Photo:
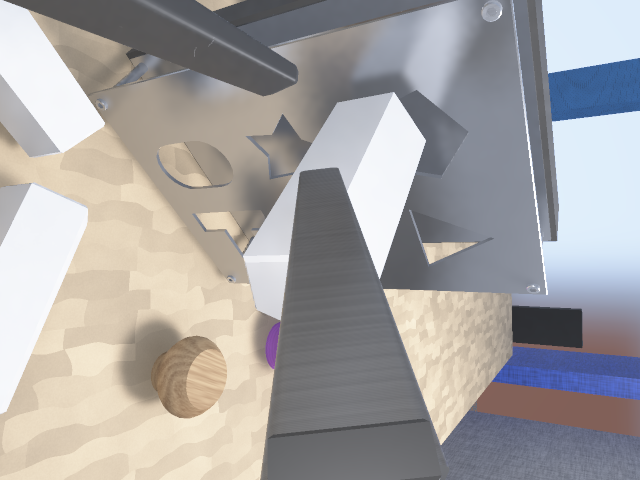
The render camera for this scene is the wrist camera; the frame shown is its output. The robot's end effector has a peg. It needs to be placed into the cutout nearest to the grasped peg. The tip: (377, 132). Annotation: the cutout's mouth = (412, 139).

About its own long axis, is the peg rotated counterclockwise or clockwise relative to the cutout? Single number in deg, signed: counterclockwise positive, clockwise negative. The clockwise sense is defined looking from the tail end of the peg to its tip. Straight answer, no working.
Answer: -18

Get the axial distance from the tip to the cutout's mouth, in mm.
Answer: 7 mm

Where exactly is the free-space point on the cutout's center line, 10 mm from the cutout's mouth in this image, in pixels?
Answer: (406, 155)

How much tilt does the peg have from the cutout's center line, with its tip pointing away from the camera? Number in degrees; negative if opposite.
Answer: 4

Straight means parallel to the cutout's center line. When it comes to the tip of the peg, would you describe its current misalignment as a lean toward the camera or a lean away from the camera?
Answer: Away

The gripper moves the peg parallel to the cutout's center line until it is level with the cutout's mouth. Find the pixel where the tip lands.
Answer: (382, 120)

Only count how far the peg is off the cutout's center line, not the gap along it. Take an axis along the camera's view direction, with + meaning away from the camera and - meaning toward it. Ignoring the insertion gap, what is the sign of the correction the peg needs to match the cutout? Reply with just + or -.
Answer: +

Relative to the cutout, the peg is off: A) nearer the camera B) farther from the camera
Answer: A

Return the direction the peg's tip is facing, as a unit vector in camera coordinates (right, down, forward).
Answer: [0.33, -0.68, 0.66]
